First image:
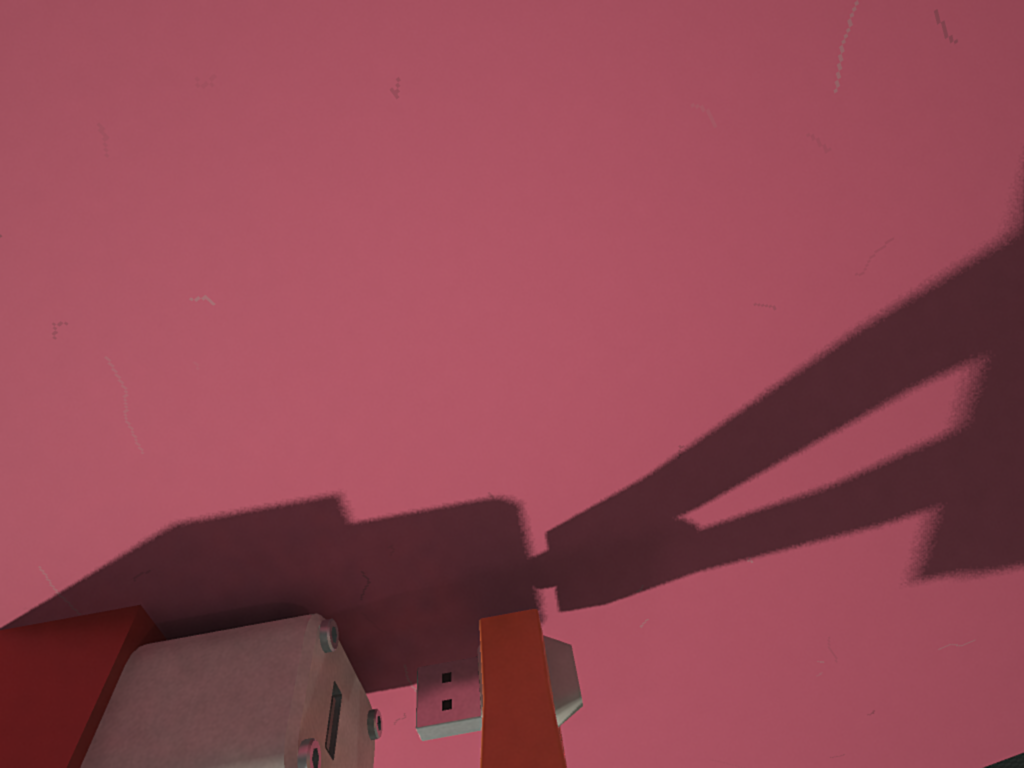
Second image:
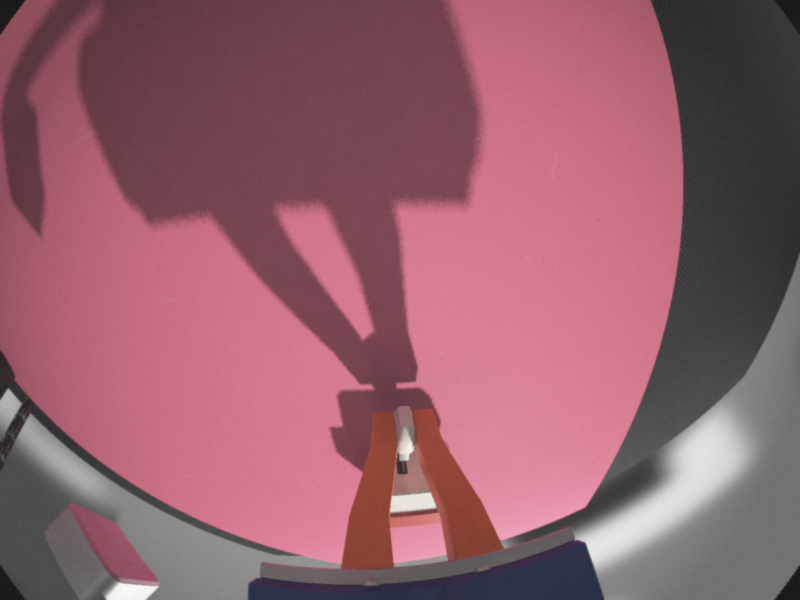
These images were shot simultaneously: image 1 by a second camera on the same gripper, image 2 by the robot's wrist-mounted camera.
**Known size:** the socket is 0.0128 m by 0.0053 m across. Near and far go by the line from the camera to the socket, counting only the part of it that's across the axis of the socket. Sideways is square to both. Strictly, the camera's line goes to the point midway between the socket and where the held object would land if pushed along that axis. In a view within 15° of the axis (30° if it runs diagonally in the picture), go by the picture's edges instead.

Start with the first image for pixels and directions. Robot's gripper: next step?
It's lined up and straight, so slide it straight in.
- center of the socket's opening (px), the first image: [333, 719]
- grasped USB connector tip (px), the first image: [419, 703]
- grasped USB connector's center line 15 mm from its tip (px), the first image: [498, 688]
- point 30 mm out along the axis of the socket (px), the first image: [493, 690]
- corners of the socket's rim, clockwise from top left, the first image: [334, 679], [342, 694], [333, 761], [324, 747]
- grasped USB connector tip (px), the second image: [402, 449]
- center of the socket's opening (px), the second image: [401, 463]
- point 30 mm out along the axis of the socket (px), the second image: [403, 435]
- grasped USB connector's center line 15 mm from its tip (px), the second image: [403, 434]
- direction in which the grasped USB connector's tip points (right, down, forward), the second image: [-0.03, 0.83, 0.55]
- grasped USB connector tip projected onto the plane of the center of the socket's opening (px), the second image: [401, 463]
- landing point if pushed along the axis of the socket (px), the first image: [333, 718]
